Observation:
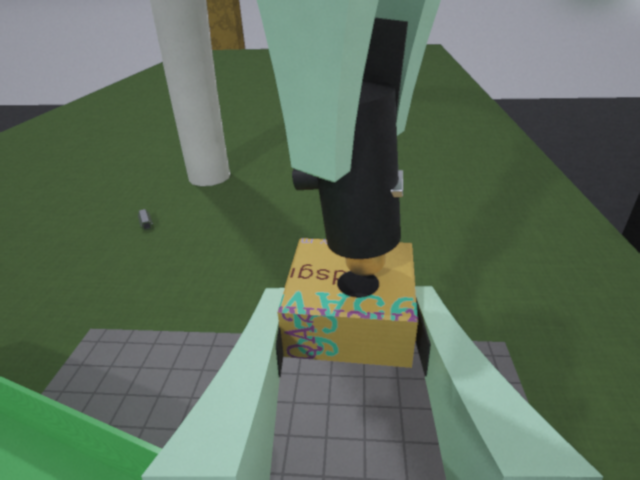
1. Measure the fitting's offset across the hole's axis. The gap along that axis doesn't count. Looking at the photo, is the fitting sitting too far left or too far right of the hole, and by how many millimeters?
Too far right, 2.4 mm

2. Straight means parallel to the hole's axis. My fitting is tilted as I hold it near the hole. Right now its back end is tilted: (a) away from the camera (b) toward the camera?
a

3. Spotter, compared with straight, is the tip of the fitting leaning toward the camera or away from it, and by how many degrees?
Toward the camera, 2°

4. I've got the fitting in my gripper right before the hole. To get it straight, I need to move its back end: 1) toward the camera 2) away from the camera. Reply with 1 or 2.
1

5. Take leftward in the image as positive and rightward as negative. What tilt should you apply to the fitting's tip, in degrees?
6°

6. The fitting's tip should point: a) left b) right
a

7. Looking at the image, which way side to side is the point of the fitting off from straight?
Right

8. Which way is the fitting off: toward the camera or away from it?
Away from the camera, 4.2 mm.

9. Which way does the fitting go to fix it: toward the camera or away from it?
Toward the camera, 4.2 mm.
